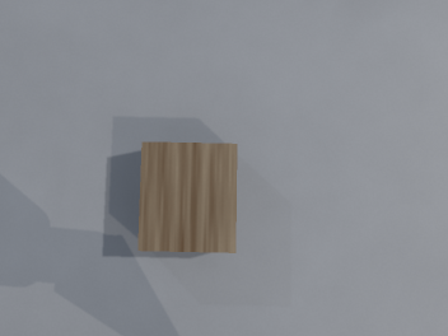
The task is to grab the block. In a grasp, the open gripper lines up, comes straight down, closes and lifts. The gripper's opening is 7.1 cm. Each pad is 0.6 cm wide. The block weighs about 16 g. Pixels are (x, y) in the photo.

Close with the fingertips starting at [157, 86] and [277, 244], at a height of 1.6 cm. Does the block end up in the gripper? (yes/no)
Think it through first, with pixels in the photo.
Way in: clear.
The fingers overlap it by 0.5 cm from their tips.
They meet a corner or a slope.
That's too steep for friction to hold.
Answer: no
